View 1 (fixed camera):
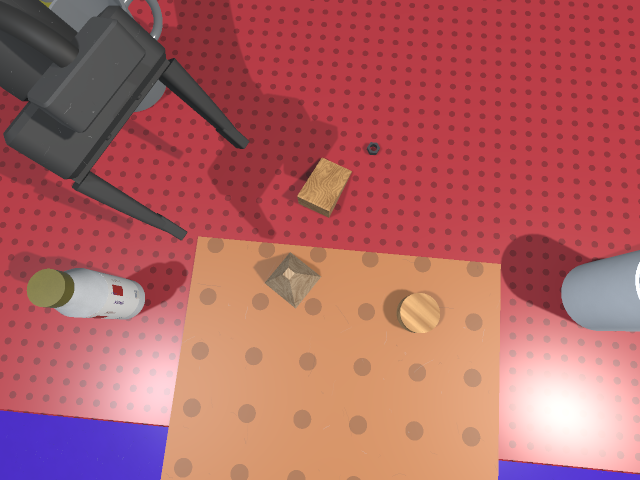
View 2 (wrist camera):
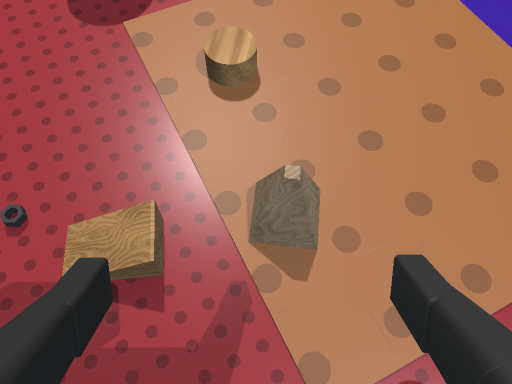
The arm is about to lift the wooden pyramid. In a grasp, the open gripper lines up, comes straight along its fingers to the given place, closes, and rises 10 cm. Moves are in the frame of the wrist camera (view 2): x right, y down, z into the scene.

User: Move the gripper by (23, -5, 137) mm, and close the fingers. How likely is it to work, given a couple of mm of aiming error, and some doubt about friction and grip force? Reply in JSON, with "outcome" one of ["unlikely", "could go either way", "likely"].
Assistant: {"outcome": "could go either way"}

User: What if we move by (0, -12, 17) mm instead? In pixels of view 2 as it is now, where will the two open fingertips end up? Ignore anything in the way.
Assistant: (128, 233) and (374, 230)

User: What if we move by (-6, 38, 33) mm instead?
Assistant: (127, 363) and (347, 360)
